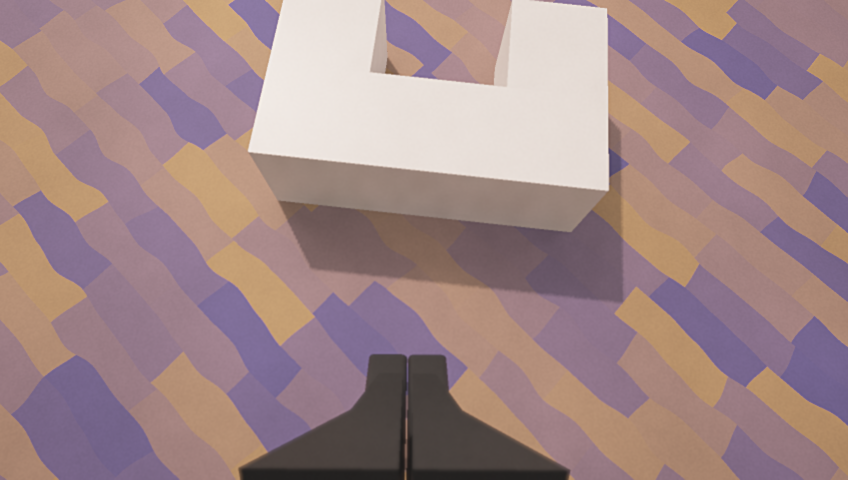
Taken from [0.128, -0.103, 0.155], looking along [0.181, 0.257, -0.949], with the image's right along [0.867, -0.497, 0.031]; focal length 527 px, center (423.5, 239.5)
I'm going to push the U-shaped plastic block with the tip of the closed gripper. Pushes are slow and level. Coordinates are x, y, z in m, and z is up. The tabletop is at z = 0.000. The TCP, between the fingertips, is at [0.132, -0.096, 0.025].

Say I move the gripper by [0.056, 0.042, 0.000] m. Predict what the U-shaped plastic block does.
It slides, and turns counterclockwise by about 20° (seen from above).
